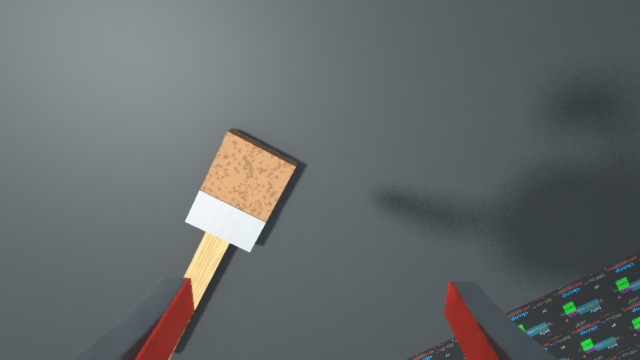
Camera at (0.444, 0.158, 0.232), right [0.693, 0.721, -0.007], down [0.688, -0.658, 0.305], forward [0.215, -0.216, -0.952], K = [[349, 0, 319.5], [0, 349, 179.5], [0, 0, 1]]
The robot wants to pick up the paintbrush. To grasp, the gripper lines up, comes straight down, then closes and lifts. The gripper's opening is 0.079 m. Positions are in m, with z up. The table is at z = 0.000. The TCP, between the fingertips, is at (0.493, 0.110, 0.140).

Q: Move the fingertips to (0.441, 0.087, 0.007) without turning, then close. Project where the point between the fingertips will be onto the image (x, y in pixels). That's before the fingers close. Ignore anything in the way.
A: (240, 142)

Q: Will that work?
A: No

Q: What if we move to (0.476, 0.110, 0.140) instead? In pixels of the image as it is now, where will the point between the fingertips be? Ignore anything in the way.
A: (280, 261)

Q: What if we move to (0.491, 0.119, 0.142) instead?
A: (336, 279)

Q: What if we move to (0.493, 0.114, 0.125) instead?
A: (326, 264)

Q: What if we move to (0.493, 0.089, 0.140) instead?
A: (274, 336)
